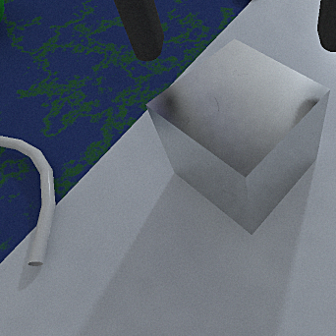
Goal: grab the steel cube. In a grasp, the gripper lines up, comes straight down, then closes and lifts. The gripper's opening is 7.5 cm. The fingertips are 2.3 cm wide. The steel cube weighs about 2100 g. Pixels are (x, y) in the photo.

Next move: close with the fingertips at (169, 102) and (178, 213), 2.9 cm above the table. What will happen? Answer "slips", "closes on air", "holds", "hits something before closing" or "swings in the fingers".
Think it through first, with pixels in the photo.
Way in: clear.
The fingers overlap it by 3.5 cm from their tips.
They meet a corner or a slope.
That's too steep for friction to hold.
Answer: slips
